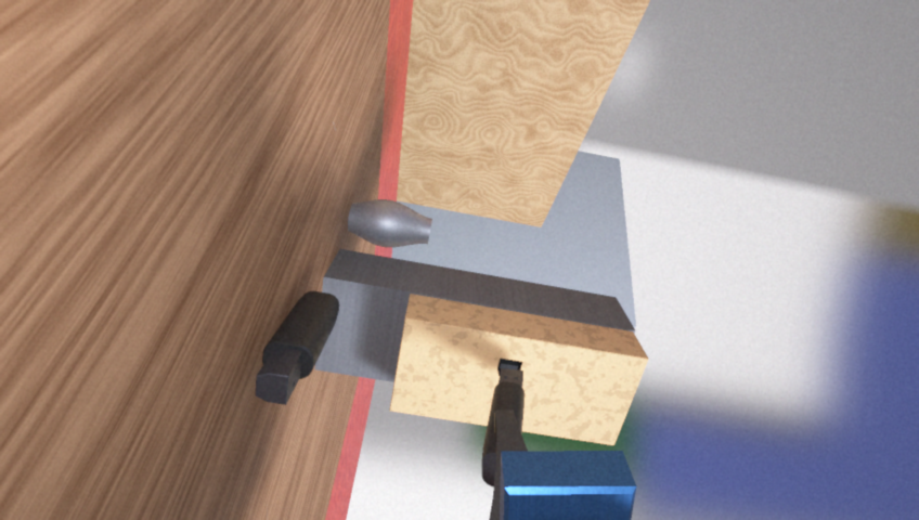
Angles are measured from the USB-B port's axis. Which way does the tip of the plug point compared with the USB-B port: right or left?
Right
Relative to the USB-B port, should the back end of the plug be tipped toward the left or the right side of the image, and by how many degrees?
Toward the right side, 9 degrees
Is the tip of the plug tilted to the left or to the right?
The tip is tilted to the right.
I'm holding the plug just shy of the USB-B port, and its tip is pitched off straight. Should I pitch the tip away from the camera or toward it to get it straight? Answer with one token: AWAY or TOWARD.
TOWARD
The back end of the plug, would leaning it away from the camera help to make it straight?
Yes
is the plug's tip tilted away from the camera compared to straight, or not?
yes
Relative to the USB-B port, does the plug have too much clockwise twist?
No.
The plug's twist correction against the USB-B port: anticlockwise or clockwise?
The twist correction is clockwise.
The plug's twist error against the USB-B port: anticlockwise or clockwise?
The twist error is anticlockwise.
